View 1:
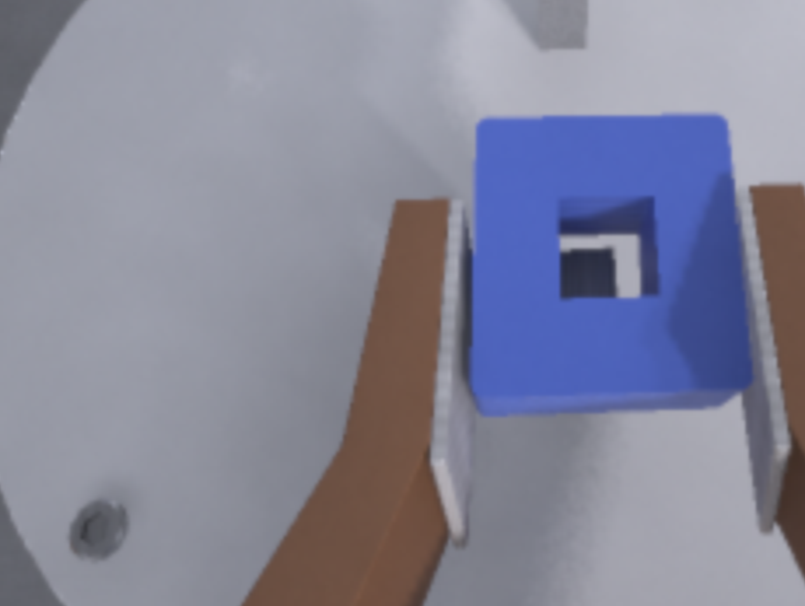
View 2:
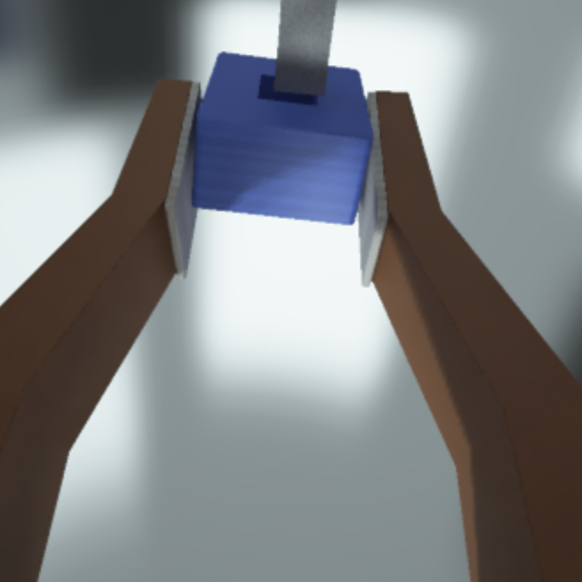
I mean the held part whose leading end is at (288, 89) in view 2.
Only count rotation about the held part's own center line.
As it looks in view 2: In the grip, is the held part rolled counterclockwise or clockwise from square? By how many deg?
0°
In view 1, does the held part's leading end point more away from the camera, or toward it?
Away
